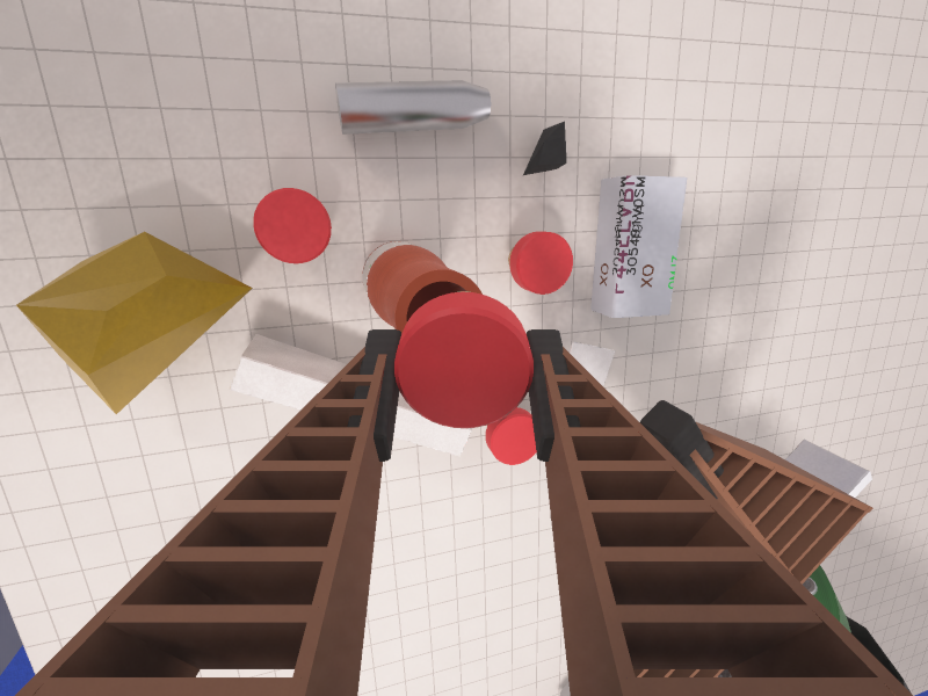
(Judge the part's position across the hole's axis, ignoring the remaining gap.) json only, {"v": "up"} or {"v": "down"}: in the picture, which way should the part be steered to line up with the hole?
{"v": "down"}
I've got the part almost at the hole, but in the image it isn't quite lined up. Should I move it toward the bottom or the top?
bottom
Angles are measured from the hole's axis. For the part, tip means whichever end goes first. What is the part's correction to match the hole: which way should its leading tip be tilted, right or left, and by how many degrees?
Left, 15 degrees
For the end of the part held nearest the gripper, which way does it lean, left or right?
left
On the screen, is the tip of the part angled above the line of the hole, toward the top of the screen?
Yes
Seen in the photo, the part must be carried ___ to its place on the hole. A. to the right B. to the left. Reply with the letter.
B
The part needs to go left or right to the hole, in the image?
Left
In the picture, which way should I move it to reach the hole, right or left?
left
